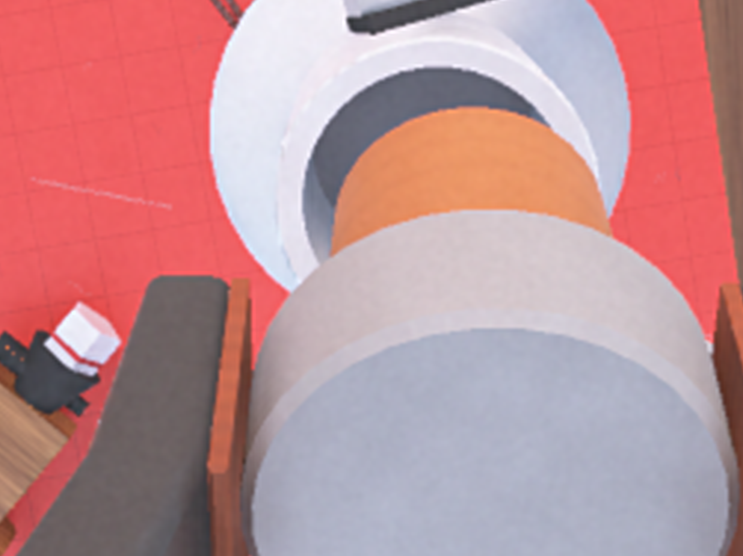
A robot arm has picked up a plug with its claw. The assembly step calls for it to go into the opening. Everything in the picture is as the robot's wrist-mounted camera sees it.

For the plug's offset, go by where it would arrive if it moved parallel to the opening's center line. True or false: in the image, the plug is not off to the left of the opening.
True
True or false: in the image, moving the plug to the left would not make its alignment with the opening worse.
True
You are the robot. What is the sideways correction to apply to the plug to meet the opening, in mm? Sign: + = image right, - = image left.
-2.4 mm
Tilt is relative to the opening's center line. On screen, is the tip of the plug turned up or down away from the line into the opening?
up
